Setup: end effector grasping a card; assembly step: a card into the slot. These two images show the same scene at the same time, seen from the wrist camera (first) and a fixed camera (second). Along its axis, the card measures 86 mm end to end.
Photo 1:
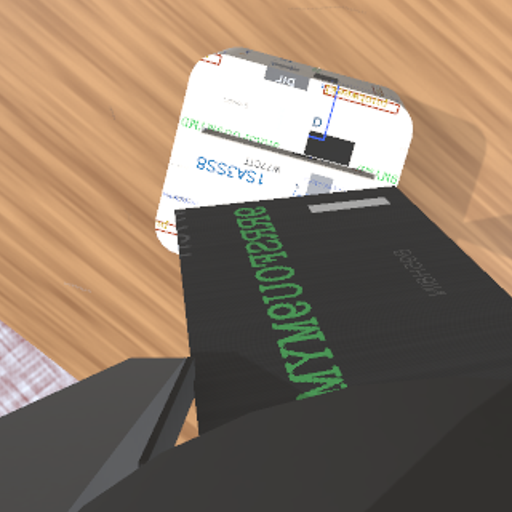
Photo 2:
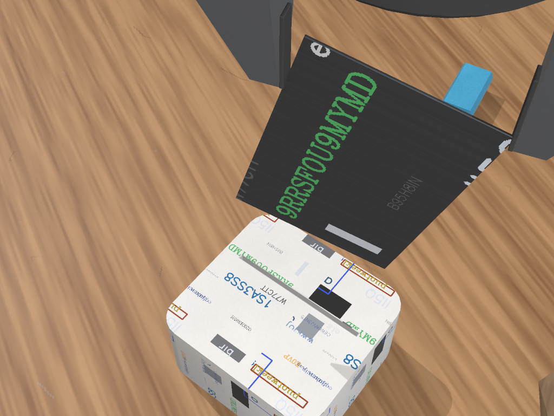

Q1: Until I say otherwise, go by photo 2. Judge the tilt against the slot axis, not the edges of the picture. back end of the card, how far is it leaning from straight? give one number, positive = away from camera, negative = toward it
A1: -10°

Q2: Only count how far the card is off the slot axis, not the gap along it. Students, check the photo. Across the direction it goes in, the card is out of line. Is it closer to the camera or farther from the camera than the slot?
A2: Closer

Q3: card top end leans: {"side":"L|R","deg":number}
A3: {"side":"R","deg":14}

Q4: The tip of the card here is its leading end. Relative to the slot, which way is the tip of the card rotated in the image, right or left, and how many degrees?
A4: Left, 14 degrees

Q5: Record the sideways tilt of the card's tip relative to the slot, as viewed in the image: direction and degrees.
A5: Left, 14°

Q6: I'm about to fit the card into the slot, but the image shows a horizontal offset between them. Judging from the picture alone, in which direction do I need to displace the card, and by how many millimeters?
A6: Left, 3.5 mm.

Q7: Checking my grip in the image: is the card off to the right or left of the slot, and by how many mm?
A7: Right, 3.5 mm

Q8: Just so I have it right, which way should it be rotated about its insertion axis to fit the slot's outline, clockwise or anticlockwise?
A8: Clockwise

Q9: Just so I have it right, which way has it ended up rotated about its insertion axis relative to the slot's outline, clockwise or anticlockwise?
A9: Anticlockwise
